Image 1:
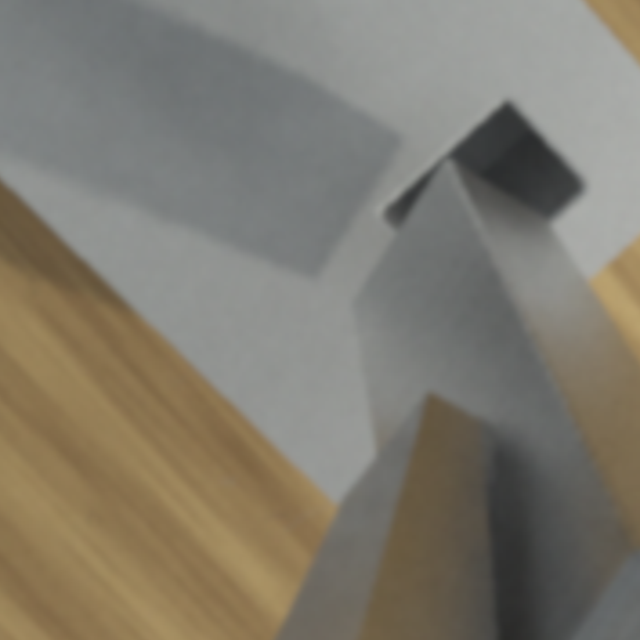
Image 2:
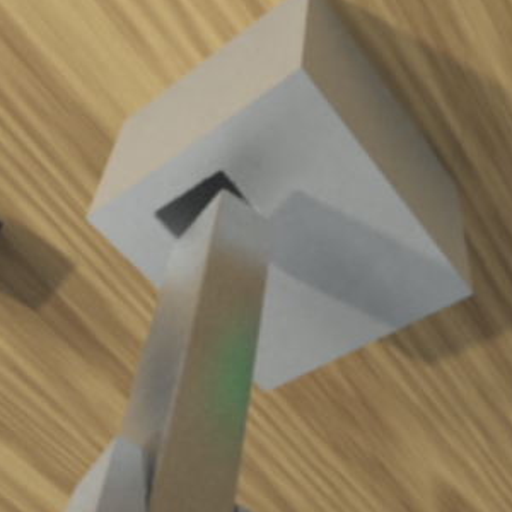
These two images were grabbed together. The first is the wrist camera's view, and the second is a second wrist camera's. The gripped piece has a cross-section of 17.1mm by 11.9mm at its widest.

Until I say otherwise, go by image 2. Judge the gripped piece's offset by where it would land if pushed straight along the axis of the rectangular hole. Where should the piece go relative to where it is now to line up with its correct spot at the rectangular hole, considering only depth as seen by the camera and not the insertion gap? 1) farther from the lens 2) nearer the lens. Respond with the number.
1
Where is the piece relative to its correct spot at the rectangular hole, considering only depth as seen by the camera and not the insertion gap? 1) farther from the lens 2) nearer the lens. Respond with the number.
2
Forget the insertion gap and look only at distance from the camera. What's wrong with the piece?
Too close to the camera.
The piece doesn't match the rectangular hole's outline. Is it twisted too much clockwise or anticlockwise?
anticlockwise
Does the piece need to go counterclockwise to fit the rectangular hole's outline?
No
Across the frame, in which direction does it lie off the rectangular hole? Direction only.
right
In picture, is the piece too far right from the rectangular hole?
Yes
